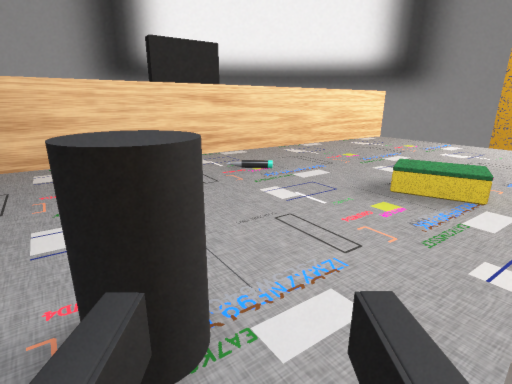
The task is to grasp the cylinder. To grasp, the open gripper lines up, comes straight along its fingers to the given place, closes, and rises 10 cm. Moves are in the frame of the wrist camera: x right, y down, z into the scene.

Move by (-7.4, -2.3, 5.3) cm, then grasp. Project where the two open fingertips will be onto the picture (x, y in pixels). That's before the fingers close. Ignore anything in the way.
(23, 219) and (146, 219)

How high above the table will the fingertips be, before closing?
7.3 cm

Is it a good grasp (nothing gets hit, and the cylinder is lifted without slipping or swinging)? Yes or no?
No
